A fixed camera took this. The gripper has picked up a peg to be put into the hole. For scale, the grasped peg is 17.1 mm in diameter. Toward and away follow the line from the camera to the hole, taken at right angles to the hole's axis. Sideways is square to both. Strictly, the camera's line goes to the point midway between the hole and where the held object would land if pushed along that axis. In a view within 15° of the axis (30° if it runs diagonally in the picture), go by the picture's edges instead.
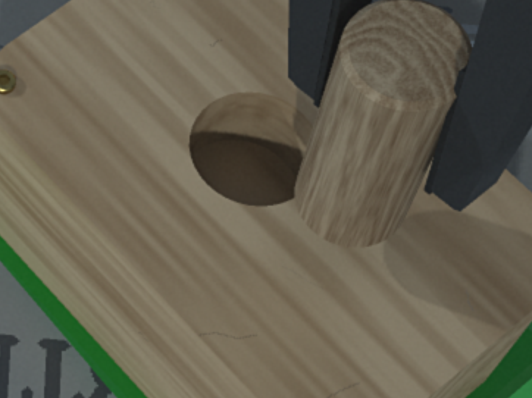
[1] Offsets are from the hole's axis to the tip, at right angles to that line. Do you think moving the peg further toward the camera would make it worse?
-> Yes

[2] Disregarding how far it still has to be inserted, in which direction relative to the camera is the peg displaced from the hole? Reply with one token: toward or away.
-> toward

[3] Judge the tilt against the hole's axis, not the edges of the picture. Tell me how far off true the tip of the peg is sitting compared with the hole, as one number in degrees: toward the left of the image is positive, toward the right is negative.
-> -2°

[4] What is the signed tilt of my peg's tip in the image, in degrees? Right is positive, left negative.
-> 2°

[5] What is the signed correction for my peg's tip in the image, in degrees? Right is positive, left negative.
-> -2°

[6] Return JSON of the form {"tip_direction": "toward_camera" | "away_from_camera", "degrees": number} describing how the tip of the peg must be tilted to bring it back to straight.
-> {"tip_direction": "toward_camera", "degrees": 4}

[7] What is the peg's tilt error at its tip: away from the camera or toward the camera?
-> The tip is off by 4° away from the camera.

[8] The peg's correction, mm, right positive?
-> -16.6 mm

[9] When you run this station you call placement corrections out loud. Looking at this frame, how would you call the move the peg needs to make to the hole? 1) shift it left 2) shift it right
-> 1

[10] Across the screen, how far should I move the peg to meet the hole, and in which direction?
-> 16.6 mm to the left
